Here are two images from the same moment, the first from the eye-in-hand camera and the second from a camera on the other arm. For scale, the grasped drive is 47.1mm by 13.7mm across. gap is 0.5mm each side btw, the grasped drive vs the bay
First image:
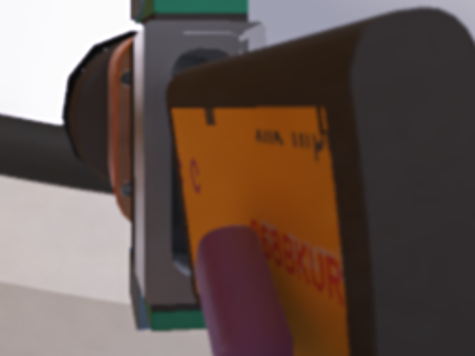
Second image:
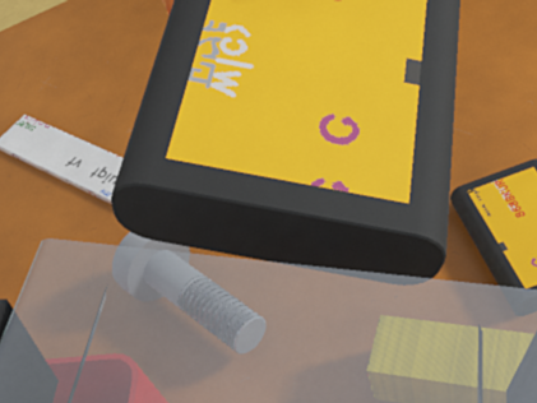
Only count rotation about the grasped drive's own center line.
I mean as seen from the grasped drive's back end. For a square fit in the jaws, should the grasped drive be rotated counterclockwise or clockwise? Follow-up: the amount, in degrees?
8° clockwise

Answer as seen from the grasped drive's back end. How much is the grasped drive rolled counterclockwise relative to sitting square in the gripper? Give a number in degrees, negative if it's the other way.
8

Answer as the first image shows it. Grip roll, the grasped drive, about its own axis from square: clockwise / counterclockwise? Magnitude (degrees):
8° counterclockwise
